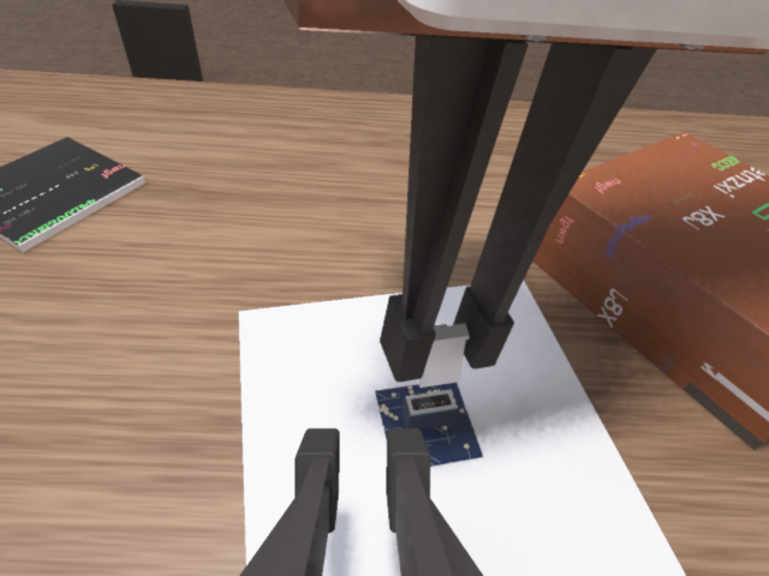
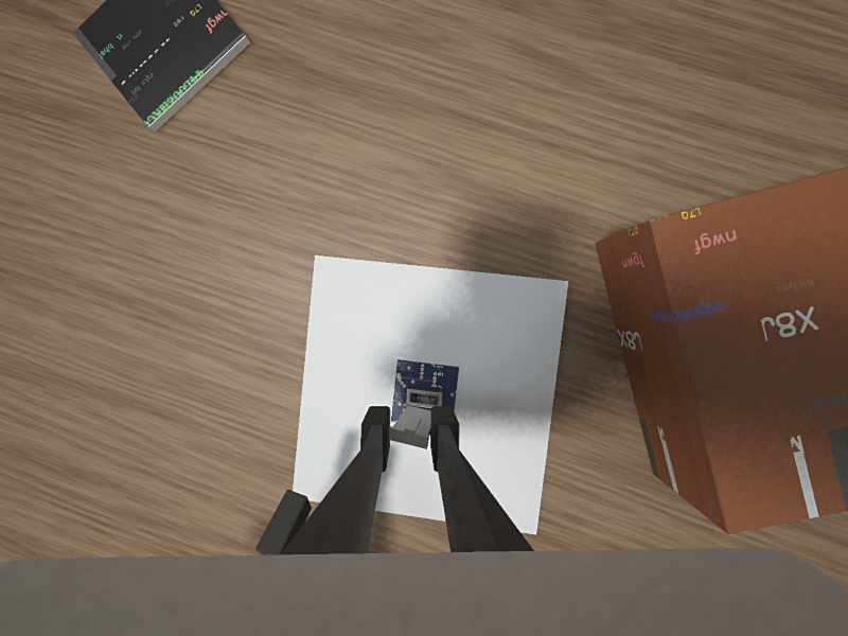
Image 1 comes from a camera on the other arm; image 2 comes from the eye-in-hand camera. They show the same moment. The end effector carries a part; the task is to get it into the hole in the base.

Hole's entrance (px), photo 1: [431, 402]
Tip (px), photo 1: [438, 379]
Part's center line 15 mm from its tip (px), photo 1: [440, 357]
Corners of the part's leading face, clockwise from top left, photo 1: [417, 377], [457, 371], [460, 382], [419, 388]
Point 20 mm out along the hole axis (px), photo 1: [437, 372]
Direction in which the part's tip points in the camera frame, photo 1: [0.04, 0.65, 0.76]
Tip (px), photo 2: [421, 413]
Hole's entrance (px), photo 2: [424, 399]
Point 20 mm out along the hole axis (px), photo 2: [421, 410]
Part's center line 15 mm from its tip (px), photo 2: [415, 424]
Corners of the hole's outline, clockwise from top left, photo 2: [410, 392], [439, 396], [437, 405], [409, 402]
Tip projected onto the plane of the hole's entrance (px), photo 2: [423, 402]
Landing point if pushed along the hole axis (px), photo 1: [432, 405]
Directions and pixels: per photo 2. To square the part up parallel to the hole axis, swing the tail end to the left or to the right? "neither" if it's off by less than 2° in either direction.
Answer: Right
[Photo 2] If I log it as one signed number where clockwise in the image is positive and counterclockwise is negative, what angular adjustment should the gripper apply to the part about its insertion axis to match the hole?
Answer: -3°
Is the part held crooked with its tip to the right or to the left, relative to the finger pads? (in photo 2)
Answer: Right
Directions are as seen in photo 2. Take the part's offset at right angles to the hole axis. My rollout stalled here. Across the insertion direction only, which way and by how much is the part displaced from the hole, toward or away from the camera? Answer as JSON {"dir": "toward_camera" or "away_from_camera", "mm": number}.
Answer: {"dir": "away_from_camera", "mm": 1.7}
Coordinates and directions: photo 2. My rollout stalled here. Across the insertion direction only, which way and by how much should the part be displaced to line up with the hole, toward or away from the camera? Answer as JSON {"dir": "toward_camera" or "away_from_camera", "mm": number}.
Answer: {"dir": "toward_camera", "mm": 1.7}
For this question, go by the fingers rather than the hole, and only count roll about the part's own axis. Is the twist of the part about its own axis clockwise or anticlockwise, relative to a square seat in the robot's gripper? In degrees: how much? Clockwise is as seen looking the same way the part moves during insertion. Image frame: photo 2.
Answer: 9° clockwise
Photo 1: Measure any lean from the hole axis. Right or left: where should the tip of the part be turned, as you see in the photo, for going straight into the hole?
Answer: left
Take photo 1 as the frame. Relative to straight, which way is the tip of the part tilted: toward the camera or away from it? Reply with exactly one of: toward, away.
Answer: away
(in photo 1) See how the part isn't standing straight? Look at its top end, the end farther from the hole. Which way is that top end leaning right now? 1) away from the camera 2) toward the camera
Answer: 2
